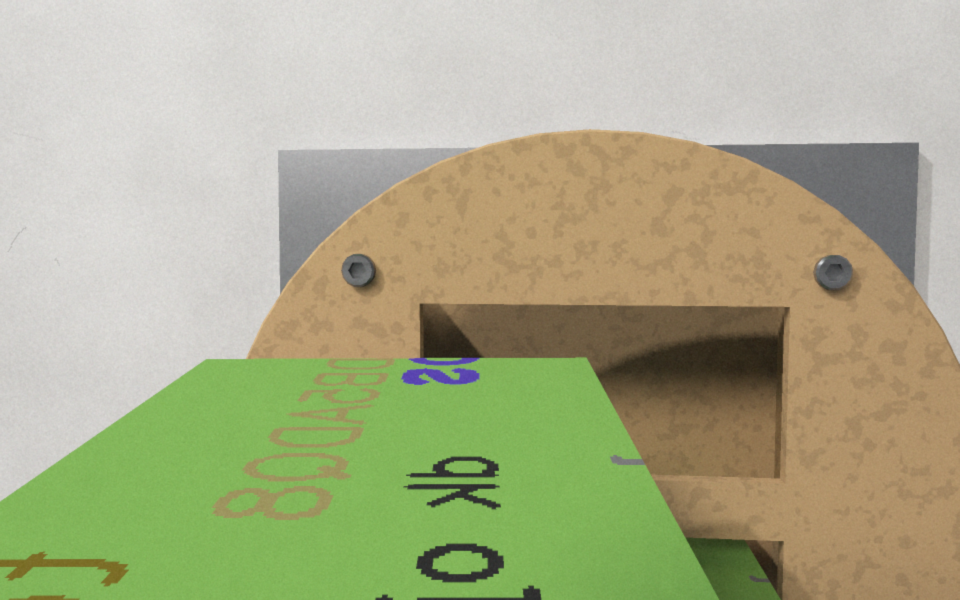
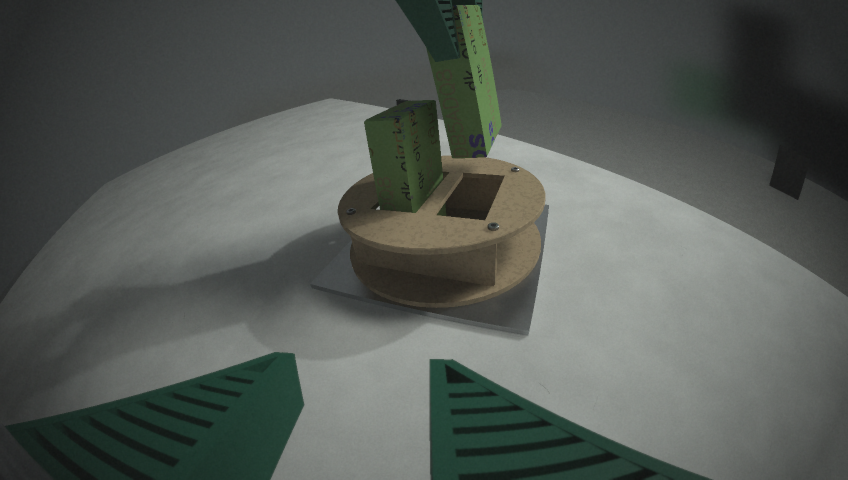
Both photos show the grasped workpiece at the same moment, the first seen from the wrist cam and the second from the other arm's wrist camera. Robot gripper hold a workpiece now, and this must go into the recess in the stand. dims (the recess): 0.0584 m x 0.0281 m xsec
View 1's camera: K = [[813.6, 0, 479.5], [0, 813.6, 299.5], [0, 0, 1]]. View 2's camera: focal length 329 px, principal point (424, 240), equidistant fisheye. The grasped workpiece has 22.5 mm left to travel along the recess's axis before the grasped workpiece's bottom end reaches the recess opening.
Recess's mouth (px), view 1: (599, 392)
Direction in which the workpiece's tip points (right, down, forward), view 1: [0.00, -0.16, 0.99]
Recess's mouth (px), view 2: (472, 192)
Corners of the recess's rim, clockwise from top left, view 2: (463, 172), (504, 175), (485, 220), (432, 214)
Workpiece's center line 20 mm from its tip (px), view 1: (380, 486)
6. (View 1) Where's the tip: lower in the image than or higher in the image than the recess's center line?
Lower
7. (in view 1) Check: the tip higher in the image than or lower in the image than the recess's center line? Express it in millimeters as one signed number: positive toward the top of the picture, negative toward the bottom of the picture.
-1.7
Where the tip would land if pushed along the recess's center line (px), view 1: (426, 399)
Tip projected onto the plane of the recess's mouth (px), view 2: (480, 174)
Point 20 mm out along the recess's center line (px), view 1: (605, 418)
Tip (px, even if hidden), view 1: (398, 429)
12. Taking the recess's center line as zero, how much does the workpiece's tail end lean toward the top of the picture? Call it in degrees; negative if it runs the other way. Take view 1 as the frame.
-6
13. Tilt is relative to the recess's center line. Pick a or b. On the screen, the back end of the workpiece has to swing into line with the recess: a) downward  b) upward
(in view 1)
b
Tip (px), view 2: (479, 141)
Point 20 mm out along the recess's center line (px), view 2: (471, 160)
